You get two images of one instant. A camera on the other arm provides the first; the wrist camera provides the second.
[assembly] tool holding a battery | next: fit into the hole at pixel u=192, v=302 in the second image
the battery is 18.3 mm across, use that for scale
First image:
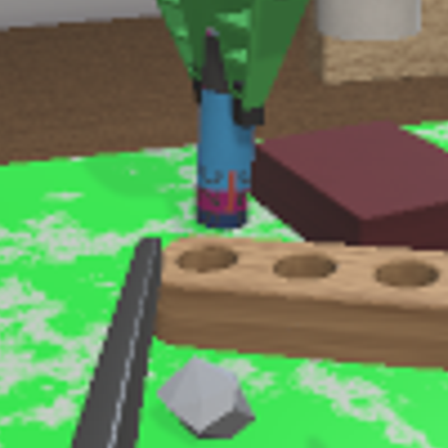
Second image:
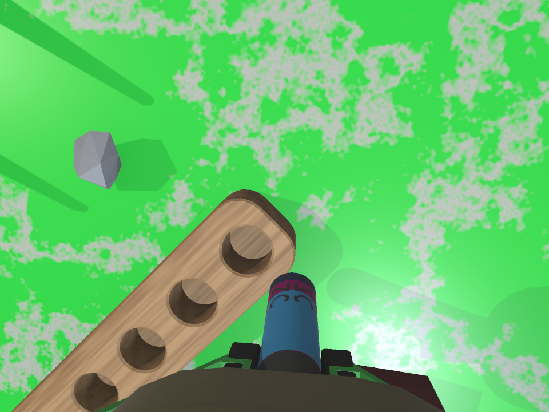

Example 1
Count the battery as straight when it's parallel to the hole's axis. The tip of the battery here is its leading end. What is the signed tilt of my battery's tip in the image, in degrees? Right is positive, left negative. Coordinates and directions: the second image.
-2°
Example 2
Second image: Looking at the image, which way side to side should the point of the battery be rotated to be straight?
Right
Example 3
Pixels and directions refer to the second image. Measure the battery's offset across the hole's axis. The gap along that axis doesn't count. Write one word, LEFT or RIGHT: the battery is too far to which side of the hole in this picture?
RIGHT
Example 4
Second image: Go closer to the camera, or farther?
Farther.
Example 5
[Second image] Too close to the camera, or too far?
Too close.
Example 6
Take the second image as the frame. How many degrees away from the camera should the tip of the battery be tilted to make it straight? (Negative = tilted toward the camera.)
6°
